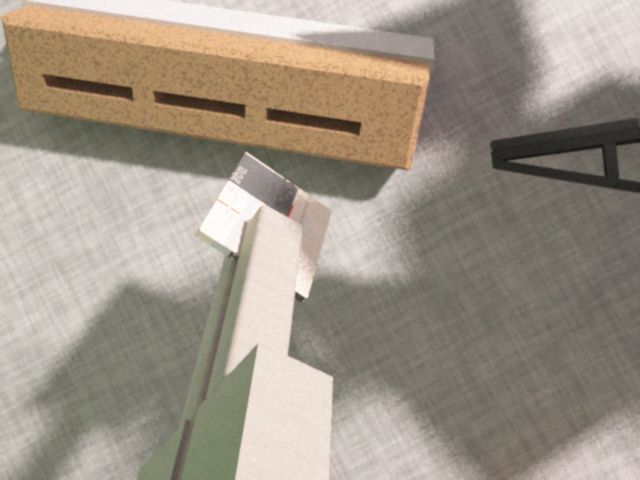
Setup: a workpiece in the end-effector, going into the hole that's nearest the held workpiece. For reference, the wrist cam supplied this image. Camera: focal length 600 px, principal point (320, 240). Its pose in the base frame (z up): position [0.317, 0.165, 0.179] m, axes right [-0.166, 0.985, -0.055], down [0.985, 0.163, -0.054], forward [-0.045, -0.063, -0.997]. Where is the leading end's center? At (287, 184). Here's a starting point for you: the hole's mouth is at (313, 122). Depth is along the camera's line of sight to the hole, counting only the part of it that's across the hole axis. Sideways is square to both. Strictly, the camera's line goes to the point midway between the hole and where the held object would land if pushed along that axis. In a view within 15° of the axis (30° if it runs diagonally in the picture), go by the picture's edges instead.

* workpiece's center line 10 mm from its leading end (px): (277, 206)
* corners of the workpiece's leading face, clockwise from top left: (246, 151), (332, 210), (327, 216), (241, 158)
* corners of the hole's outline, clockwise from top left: (266, 107), (361, 122), (359, 136), (265, 122)
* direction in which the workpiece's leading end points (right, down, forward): [0.16, -0.56, 0.81]
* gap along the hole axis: 3.1 cm
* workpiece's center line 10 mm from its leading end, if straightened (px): (278, 206)
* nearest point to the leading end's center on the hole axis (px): (292, 174)
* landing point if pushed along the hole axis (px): (308, 131)
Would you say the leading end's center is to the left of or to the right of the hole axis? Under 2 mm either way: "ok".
ok
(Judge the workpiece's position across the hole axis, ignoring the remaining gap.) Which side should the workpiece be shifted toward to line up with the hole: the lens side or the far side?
the lens side
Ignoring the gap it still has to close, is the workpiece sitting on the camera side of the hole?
No
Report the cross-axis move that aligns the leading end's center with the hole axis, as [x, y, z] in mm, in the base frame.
[-2.3, 0.9, 1.7]
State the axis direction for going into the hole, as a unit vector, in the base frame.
[-0.59, 0.00, -0.80]
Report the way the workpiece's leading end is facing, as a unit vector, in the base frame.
[-0.62, 0.02, -0.79]
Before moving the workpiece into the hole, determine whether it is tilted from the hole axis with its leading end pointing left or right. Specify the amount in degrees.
right, 1 degree
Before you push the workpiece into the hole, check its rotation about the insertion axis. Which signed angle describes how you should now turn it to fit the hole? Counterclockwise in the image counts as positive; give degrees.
+29°
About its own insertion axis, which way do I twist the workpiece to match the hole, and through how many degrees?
Counterclockwise, through 29 degrees.
